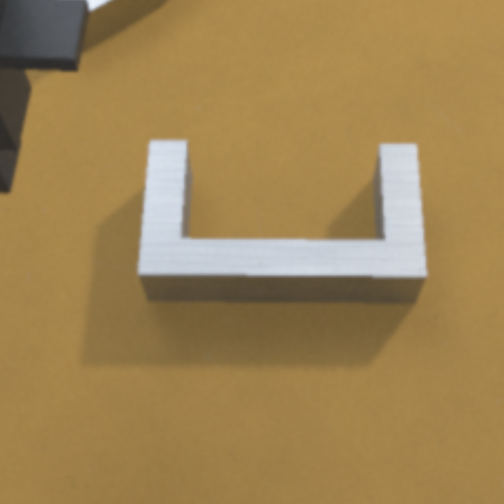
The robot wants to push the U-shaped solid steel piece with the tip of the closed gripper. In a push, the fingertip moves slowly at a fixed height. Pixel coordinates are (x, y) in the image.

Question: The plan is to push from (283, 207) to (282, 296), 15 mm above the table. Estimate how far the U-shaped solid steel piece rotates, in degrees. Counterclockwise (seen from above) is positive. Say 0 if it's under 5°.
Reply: 0
